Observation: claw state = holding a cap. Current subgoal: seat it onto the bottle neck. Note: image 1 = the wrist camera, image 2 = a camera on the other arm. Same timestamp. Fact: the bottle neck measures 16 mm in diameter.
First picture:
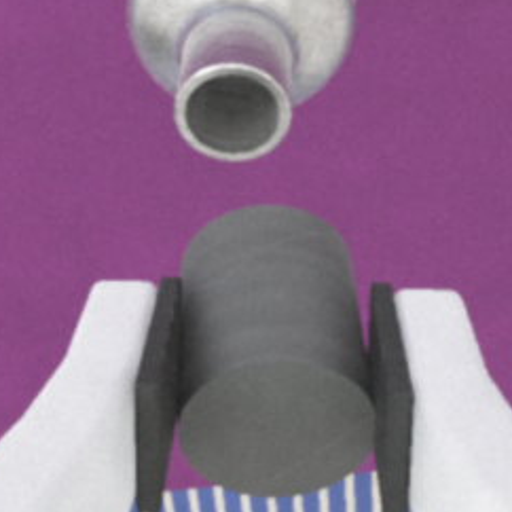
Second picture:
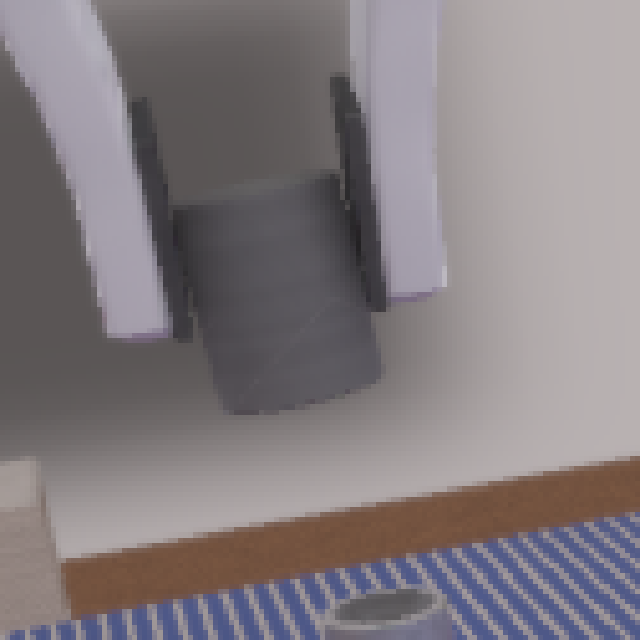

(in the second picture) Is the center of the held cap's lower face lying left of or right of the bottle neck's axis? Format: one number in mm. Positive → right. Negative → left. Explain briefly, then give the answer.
Leading end at (303, 391), bottle neck at (384, 606)
Gap along the axis ≈ 27.2 mm
Pushed straight on, it lands at (340, 604)
Its miss has a component of 43.4 px left
Scale that way ≈ 8.04 px/mm
Offset = 43.4 / 8.04 = 5.4 mm
Answer: -5.4
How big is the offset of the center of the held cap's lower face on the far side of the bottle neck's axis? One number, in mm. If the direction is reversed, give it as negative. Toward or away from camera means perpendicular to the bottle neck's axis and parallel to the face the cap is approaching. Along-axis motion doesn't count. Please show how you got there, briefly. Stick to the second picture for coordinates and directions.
The second picture: leading end at (303, 391), bottle neck at (384, 606)
The first picture: leading end at (265, 270), bottle neck at (232, 115)
Let g be the gap along the axis, d the offset away from the second picture's camera, and s the offset to the right in the second picture
s ≈ -5.4 mm
In the second picture it looks 27.1 mm out along the axis: 0.96 g + 0.28 d = 27.1
In the first picture it looks 18.0 mm out along the axis: 0.56 g + 0.83 d + 0.04 s = 18.0
Solving: g = 27.2 mm, d = 3.6 mm
Answer: 3.6
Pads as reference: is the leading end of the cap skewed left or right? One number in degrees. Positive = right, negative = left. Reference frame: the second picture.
4
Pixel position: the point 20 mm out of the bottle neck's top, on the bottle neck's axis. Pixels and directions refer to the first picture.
(224, 206)
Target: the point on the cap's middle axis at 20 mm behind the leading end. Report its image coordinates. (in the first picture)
(275, 399)
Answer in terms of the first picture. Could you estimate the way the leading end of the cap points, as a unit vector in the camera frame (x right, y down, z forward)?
[-0.01, -0.54, 0.84]
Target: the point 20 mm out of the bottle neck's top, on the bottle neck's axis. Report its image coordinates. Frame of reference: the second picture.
(358, 448)
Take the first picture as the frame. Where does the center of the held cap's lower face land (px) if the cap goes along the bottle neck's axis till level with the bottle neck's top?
(270, 138)
